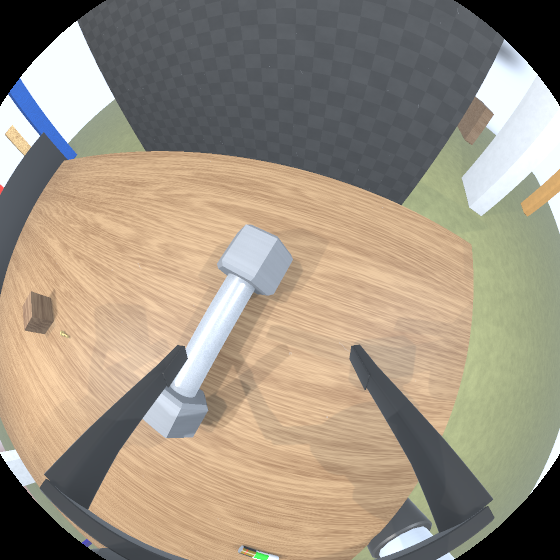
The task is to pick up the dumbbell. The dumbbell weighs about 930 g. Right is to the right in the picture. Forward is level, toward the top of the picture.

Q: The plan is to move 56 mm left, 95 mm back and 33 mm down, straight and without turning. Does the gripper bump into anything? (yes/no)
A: yes

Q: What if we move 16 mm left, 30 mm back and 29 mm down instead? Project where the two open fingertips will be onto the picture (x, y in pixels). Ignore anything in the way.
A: (184, 385) and (315, 391)

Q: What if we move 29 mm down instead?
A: (203, 350) and (337, 350)
